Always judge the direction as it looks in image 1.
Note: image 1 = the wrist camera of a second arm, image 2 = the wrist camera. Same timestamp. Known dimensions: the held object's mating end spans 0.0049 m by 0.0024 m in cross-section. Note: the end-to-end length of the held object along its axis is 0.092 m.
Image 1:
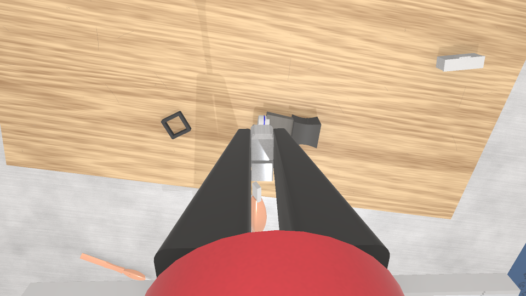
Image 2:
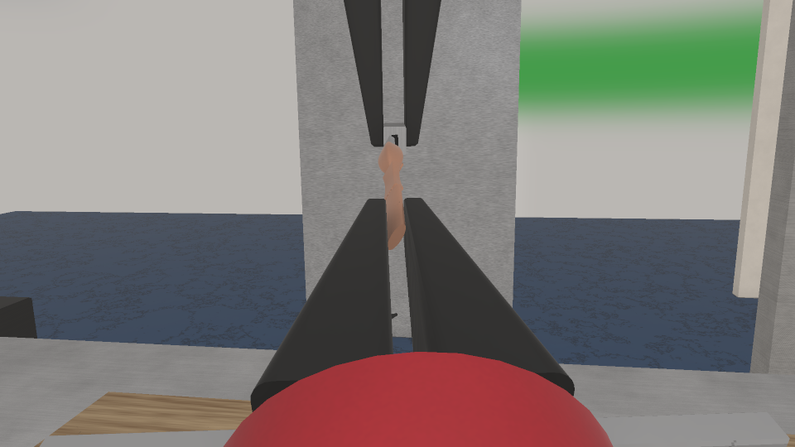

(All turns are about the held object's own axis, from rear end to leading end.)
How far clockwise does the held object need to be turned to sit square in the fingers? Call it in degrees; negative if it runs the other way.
29.3

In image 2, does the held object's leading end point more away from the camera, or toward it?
Away
